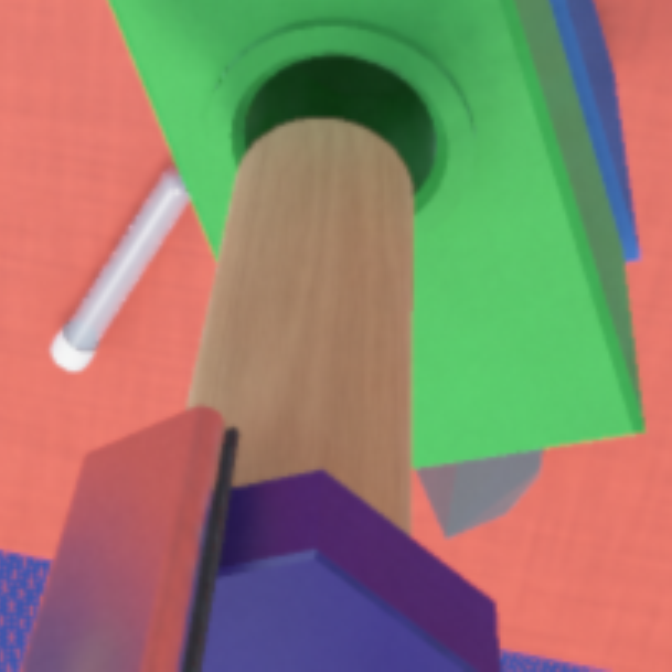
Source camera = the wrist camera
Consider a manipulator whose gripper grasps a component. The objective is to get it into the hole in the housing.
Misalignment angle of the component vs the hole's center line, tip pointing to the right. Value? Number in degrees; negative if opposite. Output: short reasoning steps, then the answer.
Tip at (324, 189)
50 mm back along its center line: (298, 428)
If it were straight, that would be at (274, 439)
The difference has a component of 20.9 px to the right
At about 8.68 px/mm, that's 20.9 / 8.68 = 2.4 mm
Its back end leans asin(2.4 / 50) = 3° that way, so its tip points to the left
So: -3

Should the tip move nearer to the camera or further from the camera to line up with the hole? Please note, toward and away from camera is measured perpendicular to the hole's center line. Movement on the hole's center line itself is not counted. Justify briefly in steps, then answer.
Tip at (324, 189), hole at (338, 146)
Gap along the axis ≈ 5.7 mm
Pushed straight in, it lands at (328, 168)
Its miss has a component of 23.2 px further from the camera
Scale that way ≈ 5.59 px/mm
Offset = 23.2 / 5.59 = 4.2 mm
So: nearer

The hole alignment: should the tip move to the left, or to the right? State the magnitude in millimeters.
0.9 mm right

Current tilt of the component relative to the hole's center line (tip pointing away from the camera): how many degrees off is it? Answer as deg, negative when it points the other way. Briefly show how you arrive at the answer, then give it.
If it were straight, the component would be seen about 35° from end-on
It's seen about 33° from end-on
Its back end leans 35 - 33 = 2° nearer to the camera, so its tip points further from the camera
So: 2

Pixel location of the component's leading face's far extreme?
(312, 252)

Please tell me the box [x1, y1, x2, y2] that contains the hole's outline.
[242, 61, 435, 227]

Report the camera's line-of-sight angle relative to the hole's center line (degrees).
33

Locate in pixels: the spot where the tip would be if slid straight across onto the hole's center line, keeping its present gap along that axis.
(334, 167)

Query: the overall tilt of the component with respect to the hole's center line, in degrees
4
